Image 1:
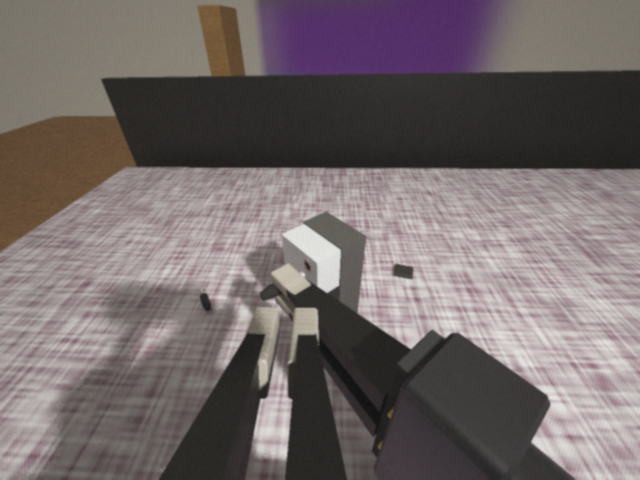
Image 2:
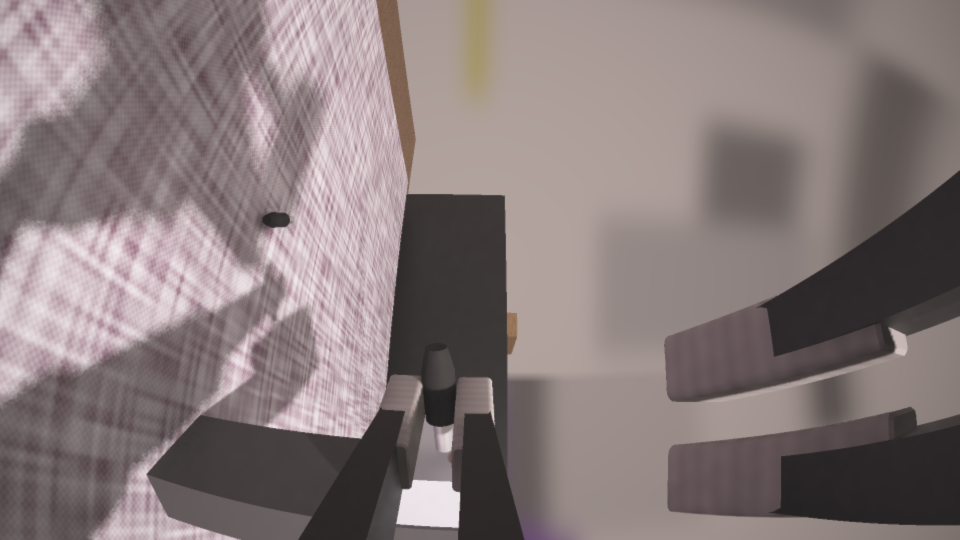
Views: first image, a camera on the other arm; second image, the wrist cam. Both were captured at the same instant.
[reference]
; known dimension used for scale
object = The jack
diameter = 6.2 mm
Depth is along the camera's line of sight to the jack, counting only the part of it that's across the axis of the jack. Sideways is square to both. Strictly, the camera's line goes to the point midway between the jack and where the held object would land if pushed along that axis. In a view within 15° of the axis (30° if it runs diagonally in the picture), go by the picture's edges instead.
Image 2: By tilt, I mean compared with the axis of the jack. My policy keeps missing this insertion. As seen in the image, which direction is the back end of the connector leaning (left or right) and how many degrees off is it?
Left, 3 degrees

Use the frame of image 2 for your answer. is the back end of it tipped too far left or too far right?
left

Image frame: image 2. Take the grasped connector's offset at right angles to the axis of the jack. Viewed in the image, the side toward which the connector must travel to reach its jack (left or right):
Right

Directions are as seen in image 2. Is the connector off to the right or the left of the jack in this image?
The left

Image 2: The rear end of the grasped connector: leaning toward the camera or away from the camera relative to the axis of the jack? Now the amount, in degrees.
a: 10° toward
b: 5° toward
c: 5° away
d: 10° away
c

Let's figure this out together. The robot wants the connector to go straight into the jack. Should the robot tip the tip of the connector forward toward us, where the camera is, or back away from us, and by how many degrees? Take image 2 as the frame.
Back away from us, 5 degrees.
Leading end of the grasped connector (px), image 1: [304, 274]
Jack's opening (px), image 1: [307, 266]
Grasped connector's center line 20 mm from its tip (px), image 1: [279, 287]
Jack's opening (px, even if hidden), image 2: [462, 457]
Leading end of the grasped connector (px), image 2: [444, 449]
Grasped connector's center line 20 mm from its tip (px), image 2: [439, 391]
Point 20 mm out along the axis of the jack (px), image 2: [462, 404]
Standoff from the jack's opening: 3.5 mm
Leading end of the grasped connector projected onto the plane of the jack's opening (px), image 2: [445, 457]
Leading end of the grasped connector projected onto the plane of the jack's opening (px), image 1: [307, 271]

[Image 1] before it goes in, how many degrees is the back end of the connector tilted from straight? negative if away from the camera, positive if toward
-5°

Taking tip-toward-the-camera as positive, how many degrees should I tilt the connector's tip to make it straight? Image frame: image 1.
-5 degrees
